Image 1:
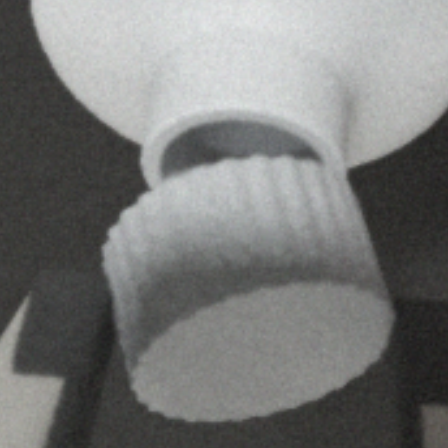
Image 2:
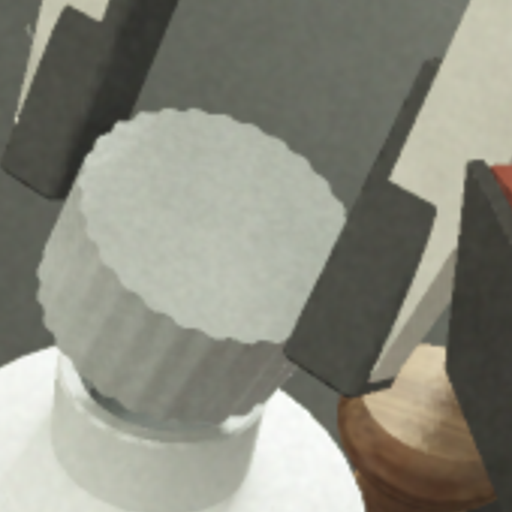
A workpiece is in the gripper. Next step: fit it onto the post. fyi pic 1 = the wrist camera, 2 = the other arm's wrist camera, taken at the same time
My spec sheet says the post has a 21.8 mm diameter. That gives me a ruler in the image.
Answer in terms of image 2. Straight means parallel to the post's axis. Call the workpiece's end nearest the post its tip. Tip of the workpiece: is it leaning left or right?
Left.

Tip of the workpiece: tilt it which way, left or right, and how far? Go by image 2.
14° to the right

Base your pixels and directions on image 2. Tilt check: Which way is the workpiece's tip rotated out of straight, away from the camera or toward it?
The tip is rotated 11° away from the camera.

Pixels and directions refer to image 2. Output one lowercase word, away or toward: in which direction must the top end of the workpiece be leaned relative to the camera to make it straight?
away
